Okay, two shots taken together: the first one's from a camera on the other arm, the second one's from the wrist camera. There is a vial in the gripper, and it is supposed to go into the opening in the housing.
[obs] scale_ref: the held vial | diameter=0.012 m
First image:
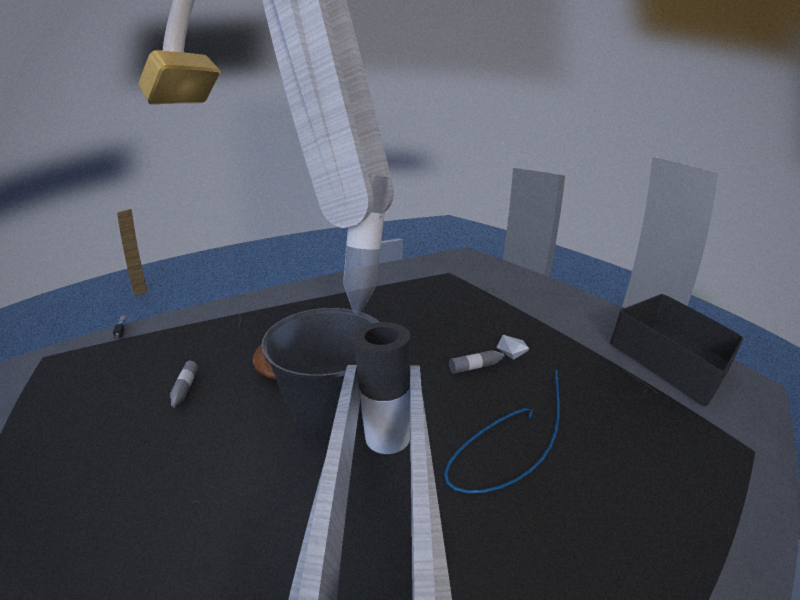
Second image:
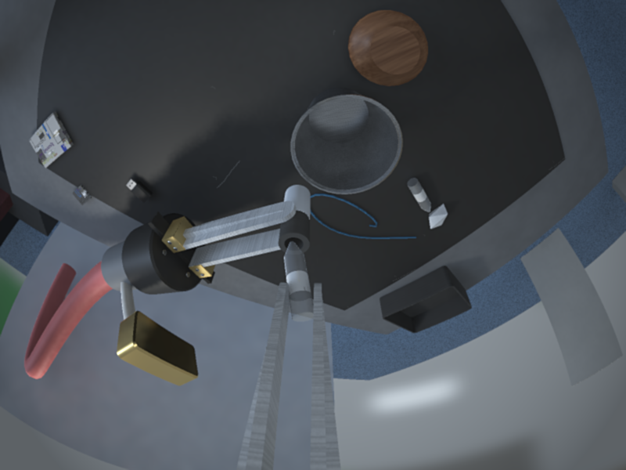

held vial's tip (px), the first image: (357, 312)
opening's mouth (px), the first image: (381, 335)
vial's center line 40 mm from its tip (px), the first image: (368, 202)
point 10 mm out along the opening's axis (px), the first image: (380, 311)
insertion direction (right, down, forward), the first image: [0.01, 0.91, 0.41]
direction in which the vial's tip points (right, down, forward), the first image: [-0.13, 0.95, 0.29]
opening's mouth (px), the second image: (293, 244)
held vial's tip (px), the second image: (292, 243)
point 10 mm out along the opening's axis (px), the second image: (293, 255)
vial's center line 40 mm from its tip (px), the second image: (301, 301)
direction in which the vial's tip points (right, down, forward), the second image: [-0.17, -0.74, 0.65]
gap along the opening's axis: 8.1 mm
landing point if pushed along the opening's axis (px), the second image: (292, 233)
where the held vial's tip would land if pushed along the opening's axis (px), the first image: (358, 331)
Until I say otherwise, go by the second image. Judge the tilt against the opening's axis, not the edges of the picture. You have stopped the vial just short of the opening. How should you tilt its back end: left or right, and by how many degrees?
Left, 10°
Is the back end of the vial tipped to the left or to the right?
right
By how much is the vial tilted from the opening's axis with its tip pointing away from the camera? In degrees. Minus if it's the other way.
-4
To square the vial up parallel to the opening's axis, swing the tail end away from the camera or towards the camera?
towards
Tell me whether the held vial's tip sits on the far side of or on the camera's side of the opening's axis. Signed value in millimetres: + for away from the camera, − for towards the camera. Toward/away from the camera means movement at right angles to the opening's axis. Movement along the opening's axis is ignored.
-9.4
